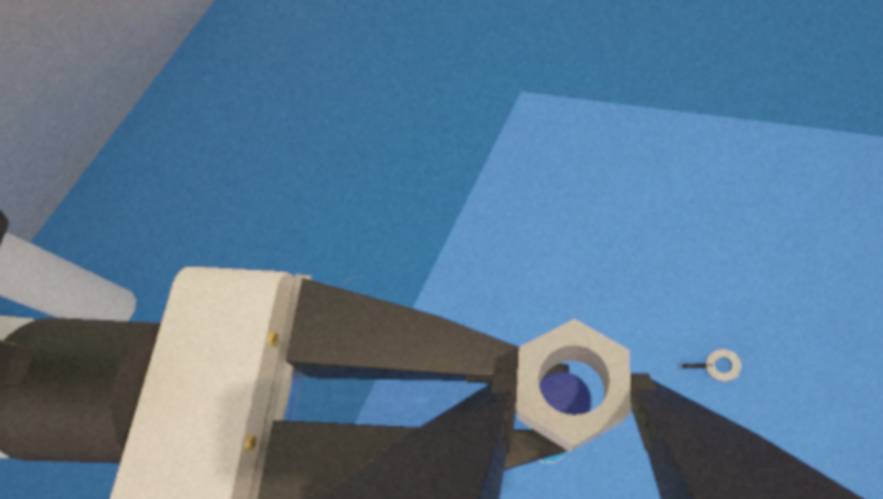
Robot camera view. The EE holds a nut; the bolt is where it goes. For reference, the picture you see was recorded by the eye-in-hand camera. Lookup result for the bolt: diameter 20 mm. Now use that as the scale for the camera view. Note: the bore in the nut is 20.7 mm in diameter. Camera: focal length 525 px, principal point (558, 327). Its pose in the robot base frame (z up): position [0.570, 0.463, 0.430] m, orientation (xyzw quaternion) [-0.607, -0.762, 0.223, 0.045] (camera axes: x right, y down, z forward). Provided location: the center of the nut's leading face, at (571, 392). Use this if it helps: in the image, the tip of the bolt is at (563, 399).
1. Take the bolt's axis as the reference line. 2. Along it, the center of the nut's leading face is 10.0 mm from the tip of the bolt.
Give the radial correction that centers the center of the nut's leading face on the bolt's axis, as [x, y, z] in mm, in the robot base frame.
[0.7, -1.6, 0.4]
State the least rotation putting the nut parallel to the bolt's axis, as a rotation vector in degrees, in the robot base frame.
[-2, -1, 0]
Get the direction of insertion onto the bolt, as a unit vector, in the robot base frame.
[0.00, -0.27, -0.96]
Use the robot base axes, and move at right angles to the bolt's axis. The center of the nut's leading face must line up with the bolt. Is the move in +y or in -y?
-y
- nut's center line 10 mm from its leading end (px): (572, 385)
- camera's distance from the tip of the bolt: 17.7 cm
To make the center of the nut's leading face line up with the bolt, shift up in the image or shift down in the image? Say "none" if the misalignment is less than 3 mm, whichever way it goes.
none
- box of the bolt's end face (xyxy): [536, 373, 590, 426]
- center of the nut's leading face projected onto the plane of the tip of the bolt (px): (568, 398)
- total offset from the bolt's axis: 1.8 mm
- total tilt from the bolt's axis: 2°
